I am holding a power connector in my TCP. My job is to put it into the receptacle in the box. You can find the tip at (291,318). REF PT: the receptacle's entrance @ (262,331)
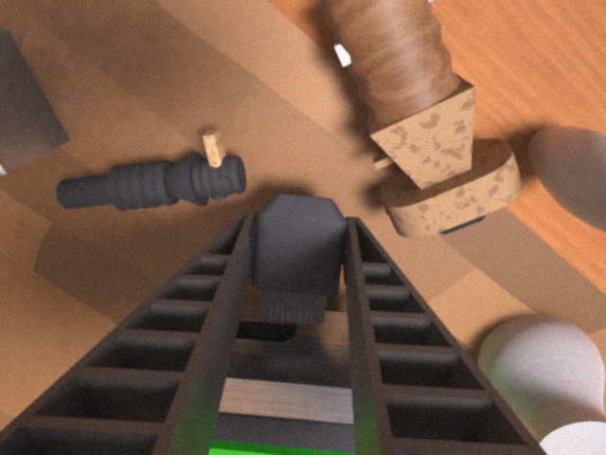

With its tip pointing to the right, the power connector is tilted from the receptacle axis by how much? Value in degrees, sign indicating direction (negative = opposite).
-5
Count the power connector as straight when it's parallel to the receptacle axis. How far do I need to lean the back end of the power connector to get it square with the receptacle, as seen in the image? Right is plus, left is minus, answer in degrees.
-5°
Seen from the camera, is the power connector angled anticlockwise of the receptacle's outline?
Yes
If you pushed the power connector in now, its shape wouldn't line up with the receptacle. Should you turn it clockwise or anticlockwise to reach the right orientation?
Turn it clockwise.
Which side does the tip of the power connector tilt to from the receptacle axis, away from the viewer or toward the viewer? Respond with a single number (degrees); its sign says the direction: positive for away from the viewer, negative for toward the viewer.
-21
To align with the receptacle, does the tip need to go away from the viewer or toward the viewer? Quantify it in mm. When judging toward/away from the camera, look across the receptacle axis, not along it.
0.7 mm away
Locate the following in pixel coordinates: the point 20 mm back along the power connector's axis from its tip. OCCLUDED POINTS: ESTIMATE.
(298,254)
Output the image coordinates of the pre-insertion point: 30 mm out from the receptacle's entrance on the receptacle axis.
(262,248)
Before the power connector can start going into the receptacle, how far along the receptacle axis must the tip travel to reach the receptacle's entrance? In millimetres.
5.7 mm
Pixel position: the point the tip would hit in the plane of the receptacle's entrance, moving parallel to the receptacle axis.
(290,332)
